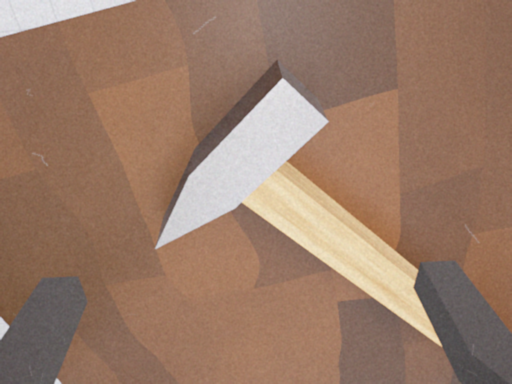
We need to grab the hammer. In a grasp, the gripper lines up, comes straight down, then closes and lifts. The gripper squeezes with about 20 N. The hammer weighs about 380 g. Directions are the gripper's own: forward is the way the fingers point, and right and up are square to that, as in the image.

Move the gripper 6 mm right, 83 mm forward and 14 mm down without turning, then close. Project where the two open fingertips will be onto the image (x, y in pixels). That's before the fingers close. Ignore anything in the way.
[166, 168] and [353, 161]

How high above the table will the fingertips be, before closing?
8 mm

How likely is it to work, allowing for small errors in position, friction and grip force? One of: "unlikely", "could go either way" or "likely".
likely
